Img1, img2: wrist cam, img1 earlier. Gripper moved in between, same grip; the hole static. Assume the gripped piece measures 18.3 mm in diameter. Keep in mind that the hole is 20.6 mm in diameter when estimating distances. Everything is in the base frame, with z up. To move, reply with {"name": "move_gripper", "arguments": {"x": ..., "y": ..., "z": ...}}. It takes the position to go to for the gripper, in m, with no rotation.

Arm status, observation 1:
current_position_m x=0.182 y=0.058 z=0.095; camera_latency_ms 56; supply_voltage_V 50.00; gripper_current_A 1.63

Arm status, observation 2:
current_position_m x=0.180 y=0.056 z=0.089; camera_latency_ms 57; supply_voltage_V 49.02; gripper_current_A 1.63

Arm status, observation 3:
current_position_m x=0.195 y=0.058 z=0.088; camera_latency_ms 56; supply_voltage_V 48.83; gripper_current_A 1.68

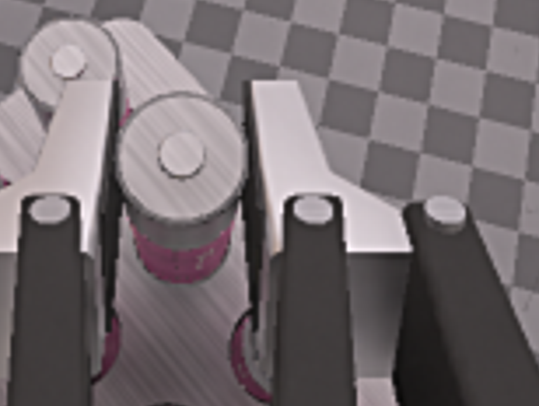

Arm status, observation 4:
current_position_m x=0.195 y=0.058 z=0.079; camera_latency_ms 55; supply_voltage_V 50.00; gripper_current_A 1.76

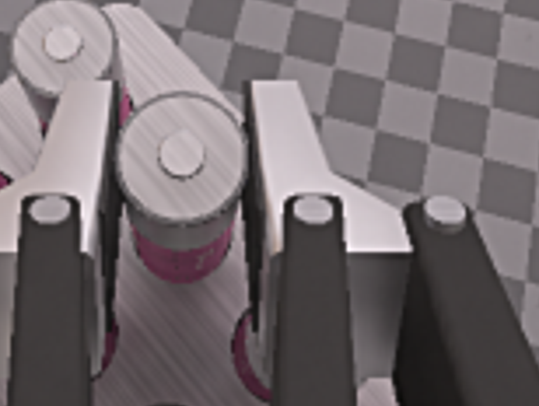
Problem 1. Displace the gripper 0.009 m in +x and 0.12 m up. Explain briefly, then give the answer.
Now at x=0.195 y=0.058 z=0.079
Move by x=0.009 y=0.000 z=0.120
x: 0.195 + 0.009 = 0.204
y: 0.058 + 0.000 = 0.058
z: 0.079 + 0.120 = 0.199
=> {"name": "move_gripper", "arguments": {"x": 0.204, "y": 0.058, "z": 0.199}}
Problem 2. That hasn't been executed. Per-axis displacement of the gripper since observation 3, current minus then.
x=0.000 y=0.000 z=-0.009
